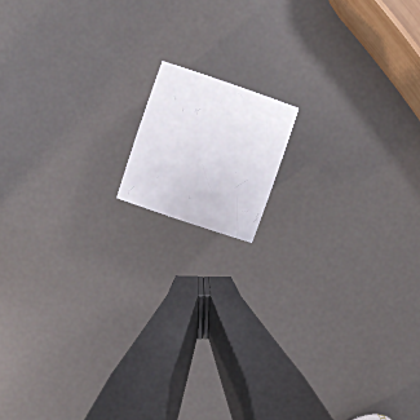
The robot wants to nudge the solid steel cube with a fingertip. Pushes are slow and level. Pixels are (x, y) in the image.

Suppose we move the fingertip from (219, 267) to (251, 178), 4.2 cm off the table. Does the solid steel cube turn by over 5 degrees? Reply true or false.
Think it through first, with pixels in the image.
In the image, it goes mostly up.
The center of mass is at (206, 150).
The push's line passes right of the center of mass.
Pushing up, right of the center of mass, turns it counterclockwise.
Answer: true
